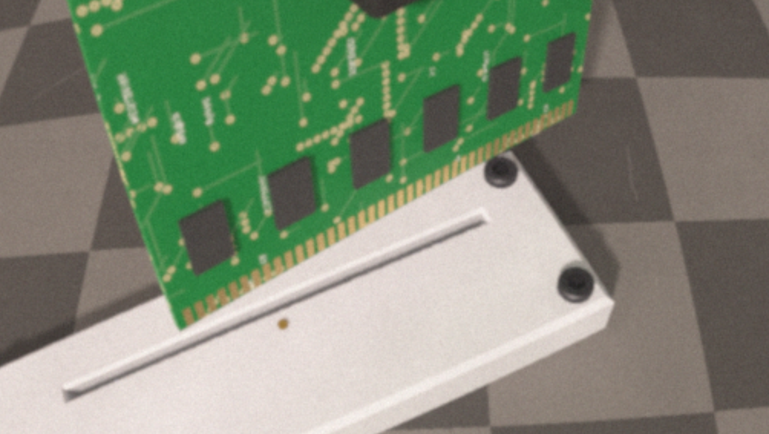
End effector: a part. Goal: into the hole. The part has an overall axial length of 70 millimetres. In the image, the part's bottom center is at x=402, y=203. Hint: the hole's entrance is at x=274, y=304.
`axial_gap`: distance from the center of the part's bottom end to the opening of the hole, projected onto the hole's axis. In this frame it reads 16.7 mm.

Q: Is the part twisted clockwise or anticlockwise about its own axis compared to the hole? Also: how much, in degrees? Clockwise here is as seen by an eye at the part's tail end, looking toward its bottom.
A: 14° anticlockwise
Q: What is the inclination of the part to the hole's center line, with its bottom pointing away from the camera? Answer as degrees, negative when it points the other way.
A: -10
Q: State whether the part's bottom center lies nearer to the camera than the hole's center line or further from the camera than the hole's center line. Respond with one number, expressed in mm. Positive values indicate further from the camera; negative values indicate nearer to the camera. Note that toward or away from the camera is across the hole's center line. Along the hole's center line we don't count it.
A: 2.7
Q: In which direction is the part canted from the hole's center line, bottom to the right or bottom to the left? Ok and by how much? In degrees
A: 6° left
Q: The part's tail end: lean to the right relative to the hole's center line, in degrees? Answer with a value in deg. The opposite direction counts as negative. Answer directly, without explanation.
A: 6
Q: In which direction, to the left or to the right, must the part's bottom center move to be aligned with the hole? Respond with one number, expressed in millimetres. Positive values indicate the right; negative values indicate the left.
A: -26.4
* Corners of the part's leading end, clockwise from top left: x=187, y=319, x=562, y=113, x=568, y=117, x=191, y=326
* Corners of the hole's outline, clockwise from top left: x=70, y=385, x=475, y=213, x=481, y=222, x=72, y=397
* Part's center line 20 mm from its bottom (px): x=400, y=106
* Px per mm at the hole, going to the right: 5.4
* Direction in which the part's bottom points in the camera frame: [0.03, 0.65, 0.76]
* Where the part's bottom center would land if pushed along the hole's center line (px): x=408, y=255
